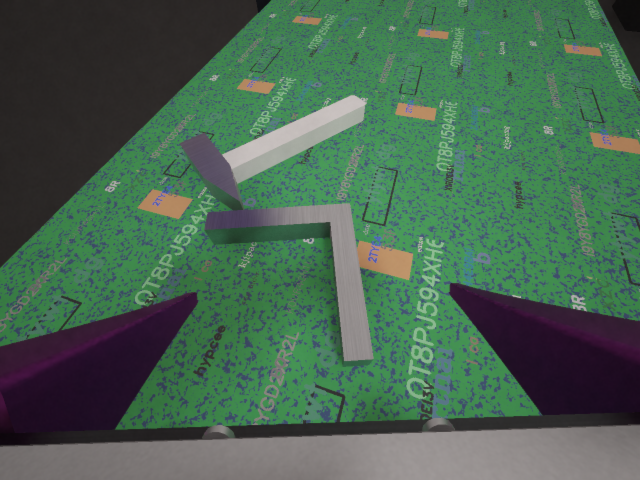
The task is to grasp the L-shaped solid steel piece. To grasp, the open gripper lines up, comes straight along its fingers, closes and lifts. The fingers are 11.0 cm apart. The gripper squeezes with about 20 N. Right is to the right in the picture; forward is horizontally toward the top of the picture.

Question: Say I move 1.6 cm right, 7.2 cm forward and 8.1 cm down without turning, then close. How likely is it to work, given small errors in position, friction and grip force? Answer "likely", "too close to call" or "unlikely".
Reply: too close to call
